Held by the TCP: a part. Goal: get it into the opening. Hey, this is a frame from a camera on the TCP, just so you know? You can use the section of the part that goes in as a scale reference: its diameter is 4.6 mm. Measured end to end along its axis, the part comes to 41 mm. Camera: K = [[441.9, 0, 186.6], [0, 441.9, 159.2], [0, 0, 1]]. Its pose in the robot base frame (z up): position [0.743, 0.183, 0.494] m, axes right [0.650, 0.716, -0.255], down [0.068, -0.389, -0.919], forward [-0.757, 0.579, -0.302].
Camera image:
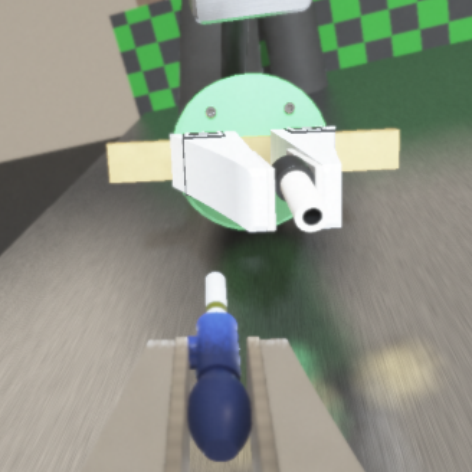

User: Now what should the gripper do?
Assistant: Swing the part's back end 3 degrees to the right, pivoting on its leading end. Shift the part 25.6 mm to the right and 9.8 mm toward the viewer. Then slide it straight in.
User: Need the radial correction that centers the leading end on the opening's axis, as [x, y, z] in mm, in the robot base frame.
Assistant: [17.7, 17.9, 10.9]
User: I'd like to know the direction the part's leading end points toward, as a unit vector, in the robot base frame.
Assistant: [-0.70, 0.71, 0.07]
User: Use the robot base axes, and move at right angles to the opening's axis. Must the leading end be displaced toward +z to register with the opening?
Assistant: Yes
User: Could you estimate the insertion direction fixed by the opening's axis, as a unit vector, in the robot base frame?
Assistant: [-0.73, 0.68, 0.08]
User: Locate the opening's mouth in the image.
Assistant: x=312, y=216
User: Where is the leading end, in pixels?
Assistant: x=215, y=279
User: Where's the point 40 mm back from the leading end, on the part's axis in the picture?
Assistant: x=220, y=444
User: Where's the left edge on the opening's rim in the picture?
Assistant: x=301, y=219
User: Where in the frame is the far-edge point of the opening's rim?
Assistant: x=314, y=225
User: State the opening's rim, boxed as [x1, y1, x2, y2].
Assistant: [301, 207, 323, 225]
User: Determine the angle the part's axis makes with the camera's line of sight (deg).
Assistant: 38 degrees
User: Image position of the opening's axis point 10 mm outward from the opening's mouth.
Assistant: x=325, y=241
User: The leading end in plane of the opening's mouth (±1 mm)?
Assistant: Yes
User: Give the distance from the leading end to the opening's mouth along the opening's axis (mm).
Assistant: 0.3 mm
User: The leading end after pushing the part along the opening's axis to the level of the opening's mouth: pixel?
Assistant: x=215, y=279
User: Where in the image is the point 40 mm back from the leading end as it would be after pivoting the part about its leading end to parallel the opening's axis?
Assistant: x=233, y=443
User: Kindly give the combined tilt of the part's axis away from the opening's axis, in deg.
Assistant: 3 degrees
